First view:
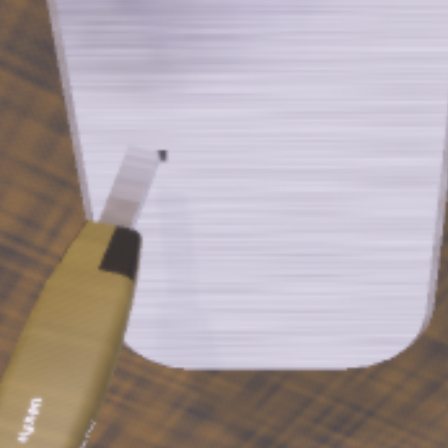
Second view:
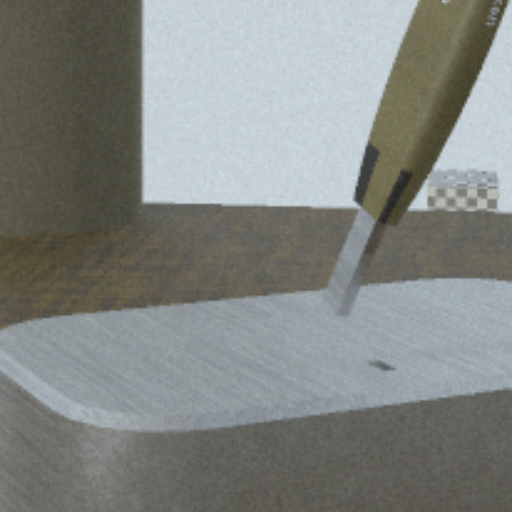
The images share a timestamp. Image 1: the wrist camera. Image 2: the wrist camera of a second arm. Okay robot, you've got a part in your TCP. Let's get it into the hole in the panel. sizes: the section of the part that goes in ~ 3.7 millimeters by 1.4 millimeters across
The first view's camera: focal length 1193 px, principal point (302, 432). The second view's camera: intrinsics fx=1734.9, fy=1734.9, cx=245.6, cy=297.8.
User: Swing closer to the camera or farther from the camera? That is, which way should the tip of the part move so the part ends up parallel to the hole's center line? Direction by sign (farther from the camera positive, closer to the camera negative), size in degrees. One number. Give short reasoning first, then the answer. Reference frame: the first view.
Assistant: If it were straight, the part would be seen about 37° from end-on
It's seen about 56° from end-on
Its rear end leans 56 - 37 = 19° farther from the camera, so its tip points closer to the camera
Answer: 19
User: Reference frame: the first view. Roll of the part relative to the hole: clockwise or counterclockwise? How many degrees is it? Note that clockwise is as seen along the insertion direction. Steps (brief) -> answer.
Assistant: Across its tip, its midline runs from (129, 148) to (160, 155)
Matched to the hole, that would run from (129, 149) to (160, 154)
So it's rolled about 1° clockwise
Answer: 1° clockwise
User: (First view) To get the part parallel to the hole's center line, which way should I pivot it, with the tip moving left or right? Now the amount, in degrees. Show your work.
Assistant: Tip at (144, 151)
30 mm back along its center line: (57, 377)
If it were straight, that would be at (120, 339)
The difference has a component of 59.8 px left
At about 10.0 px/mm, that's 59.8 / 10.0 = 6.0 mm
Its rear end leans asin(6.0 / 30) = 12° that way, so its tip points right
Answer: 12° left
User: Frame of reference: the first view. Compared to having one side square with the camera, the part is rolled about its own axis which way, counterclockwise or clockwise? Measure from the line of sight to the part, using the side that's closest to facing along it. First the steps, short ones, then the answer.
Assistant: Across its tip, its midline runs from (129, 148) to (160, 155)
Square to the camera, that would run from (129, 145) to (159, 158)
So it's rolled about 20° counterclockwise
Answer: Counterclockwise
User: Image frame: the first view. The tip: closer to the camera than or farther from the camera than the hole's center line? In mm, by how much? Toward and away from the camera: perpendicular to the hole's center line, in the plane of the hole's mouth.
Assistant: 5.6 mm closer
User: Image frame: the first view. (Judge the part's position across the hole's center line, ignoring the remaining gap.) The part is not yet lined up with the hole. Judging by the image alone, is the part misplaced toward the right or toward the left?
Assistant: Toward the left
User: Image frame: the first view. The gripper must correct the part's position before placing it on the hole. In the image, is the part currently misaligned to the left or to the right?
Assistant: To the left
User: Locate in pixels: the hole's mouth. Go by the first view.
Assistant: (150, 156)
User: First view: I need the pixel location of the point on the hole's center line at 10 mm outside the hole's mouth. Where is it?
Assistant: (144, 209)
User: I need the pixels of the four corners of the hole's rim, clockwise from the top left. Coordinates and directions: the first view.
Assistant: (133, 150), (166, 150), (167, 161), (135, 161)
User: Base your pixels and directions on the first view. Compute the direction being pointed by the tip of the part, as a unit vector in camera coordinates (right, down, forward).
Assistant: [0.25, -0.88, 0.40]
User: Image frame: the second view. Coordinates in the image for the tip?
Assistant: (334, 308)
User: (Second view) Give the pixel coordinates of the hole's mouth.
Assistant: (381, 365)
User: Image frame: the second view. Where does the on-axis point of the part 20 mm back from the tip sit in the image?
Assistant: (407, 134)
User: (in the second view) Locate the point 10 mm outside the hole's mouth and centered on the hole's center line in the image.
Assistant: (383, 274)
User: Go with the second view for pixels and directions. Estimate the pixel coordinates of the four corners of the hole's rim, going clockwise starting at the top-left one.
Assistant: (365, 362), (379, 360), (398, 369), (384, 371)
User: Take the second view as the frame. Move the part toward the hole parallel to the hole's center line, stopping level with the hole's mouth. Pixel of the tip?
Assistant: (333, 370)
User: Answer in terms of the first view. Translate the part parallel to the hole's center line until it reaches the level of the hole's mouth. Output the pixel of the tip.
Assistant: (149, 116)
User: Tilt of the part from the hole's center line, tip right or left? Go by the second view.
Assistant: Left
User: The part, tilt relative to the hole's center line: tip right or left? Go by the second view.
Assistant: Left
